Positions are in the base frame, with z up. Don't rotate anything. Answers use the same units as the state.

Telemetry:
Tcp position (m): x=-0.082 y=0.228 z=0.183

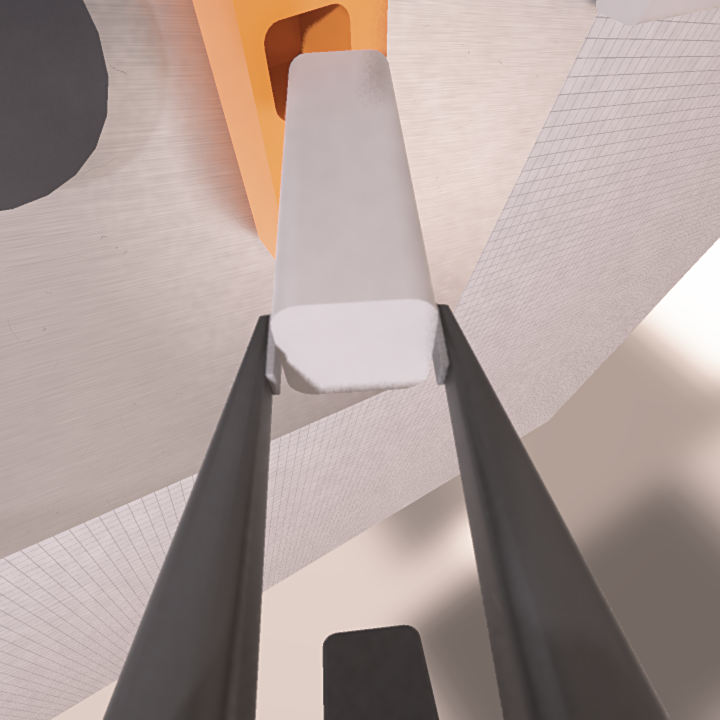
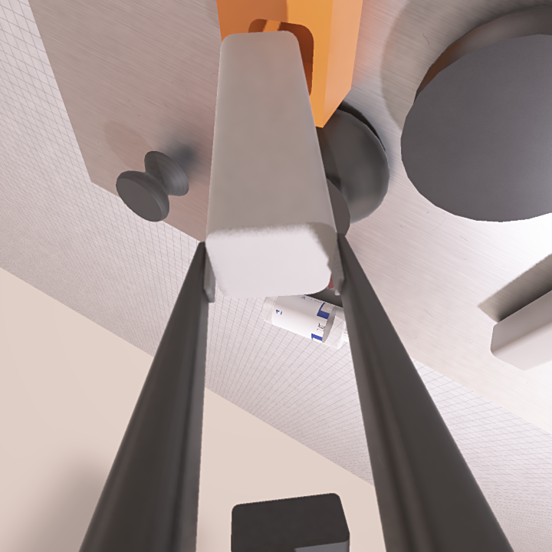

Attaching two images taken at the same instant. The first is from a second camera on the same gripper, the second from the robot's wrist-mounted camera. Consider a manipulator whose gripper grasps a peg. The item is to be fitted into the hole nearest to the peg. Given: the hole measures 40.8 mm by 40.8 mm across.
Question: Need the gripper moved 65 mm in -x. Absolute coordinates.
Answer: x=-0.147 y=0.228 z=0.183
